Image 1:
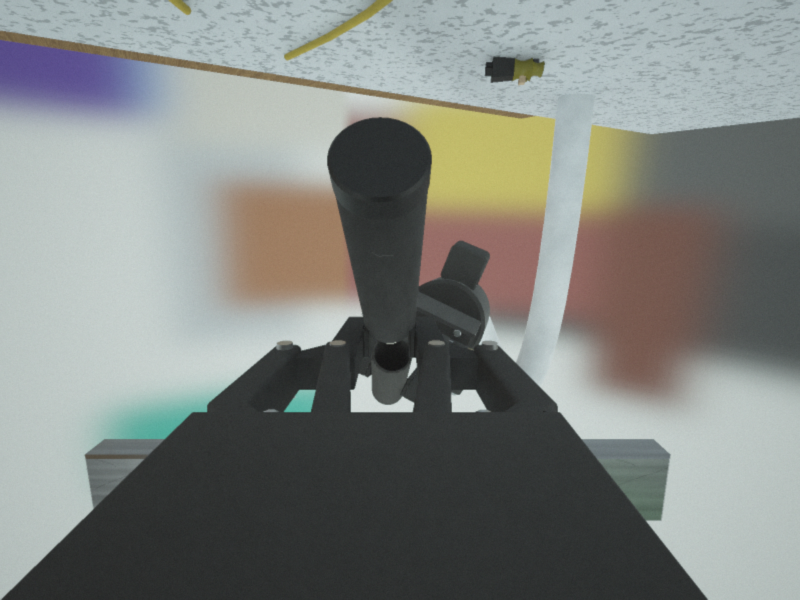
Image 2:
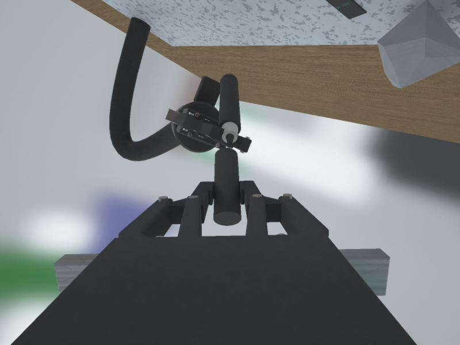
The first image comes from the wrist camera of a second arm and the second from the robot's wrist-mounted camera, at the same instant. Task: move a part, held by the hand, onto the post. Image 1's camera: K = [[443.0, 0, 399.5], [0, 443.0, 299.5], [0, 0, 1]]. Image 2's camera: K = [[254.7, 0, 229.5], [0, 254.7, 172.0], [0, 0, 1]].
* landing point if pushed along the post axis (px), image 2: (226, 147)
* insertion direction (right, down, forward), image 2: [-0.01, -0.69, 0.72]
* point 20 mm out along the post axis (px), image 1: (391, 348)
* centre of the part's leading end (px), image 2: (226, 155)
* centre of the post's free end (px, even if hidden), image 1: (390, 334)
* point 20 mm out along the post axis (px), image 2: (230, 160)
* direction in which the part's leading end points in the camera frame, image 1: [0.06, -0.45, -0.89]
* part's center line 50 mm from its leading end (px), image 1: (388, 387)
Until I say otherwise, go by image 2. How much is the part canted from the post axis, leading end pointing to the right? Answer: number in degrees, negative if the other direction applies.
-1
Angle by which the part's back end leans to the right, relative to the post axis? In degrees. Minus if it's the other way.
+1
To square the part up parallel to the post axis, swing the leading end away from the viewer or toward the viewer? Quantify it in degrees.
away, 6 degrees
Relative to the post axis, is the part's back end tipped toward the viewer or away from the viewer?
away
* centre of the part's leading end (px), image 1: (392, 353)
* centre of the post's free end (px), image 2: (229, 142)
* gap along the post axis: 9.7 mm
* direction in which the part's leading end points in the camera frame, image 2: [-0.02, -0.76, 0.65]
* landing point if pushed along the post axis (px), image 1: (391, 346)
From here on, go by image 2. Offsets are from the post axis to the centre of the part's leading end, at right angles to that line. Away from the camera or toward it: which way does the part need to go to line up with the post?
toward
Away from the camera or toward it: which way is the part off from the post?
away
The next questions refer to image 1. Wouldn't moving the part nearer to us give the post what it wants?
No
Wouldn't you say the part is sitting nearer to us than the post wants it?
Yes
